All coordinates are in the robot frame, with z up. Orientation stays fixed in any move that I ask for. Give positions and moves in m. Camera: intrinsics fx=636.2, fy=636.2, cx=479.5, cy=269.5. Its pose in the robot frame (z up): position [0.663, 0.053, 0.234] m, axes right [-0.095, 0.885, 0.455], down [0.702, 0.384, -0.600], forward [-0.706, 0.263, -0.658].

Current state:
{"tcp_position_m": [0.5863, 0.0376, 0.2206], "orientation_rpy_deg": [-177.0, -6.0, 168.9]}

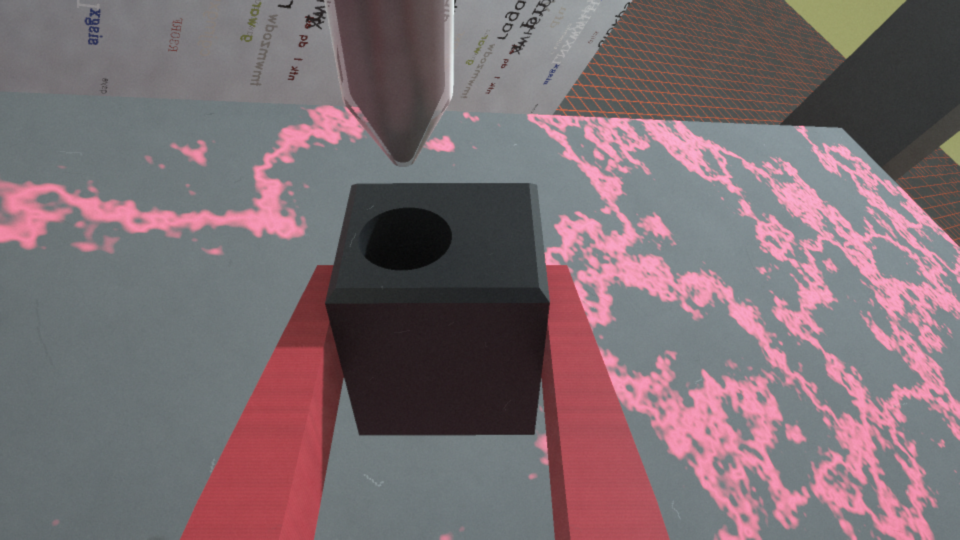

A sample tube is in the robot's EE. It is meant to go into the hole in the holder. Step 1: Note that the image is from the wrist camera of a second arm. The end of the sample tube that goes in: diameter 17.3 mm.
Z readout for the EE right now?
0.2206

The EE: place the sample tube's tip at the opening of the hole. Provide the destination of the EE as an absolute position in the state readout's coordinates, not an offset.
[0.5886, 0.0447, 0.2055]
